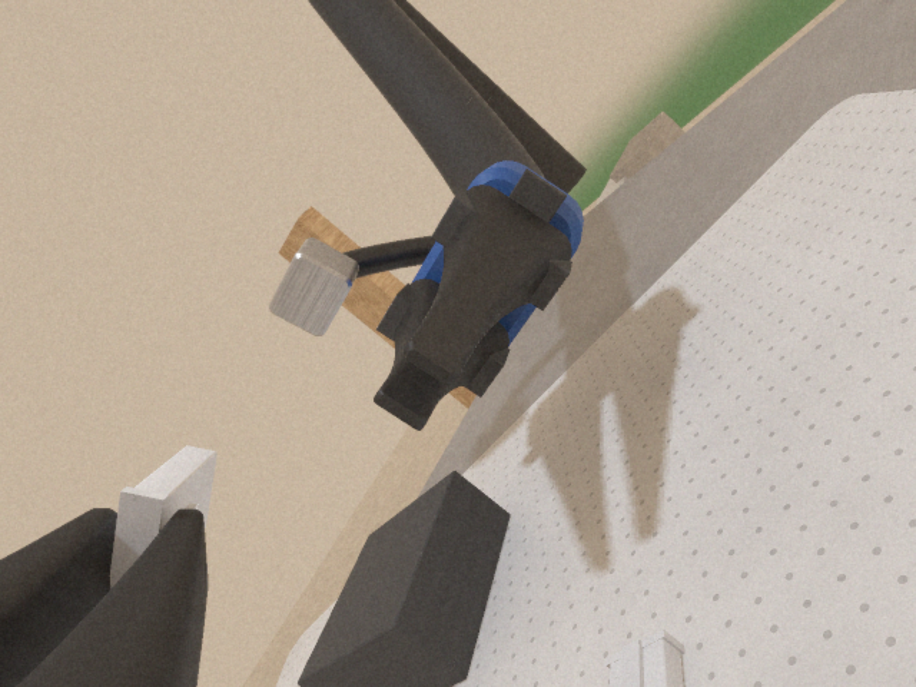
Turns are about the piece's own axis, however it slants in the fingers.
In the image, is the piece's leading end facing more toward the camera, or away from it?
away
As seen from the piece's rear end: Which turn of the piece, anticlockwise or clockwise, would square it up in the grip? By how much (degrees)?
anticlockwise, 11 degrees
